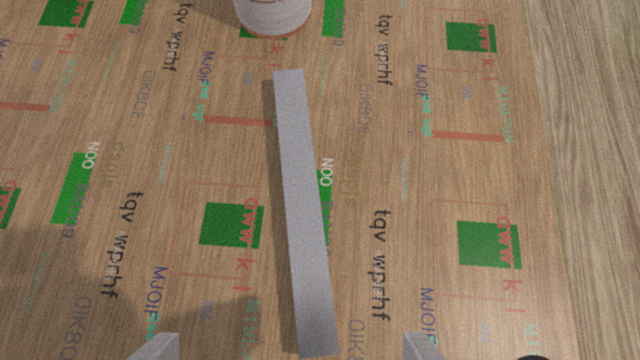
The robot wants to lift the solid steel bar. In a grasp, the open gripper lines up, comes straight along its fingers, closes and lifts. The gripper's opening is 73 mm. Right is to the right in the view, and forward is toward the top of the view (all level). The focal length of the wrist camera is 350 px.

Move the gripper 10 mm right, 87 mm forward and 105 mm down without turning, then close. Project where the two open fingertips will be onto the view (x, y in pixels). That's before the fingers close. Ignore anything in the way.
(268, 197) and (373, 196)

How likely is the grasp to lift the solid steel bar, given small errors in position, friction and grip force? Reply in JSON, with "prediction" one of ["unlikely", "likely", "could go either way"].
{"prediction": "likely"}

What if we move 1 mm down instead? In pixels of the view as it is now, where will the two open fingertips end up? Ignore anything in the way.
(180, 357) and (401, 356)

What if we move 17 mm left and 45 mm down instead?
(178, 344) and (341, 343)

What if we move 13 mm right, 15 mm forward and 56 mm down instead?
(252, 307) and (400, 307)
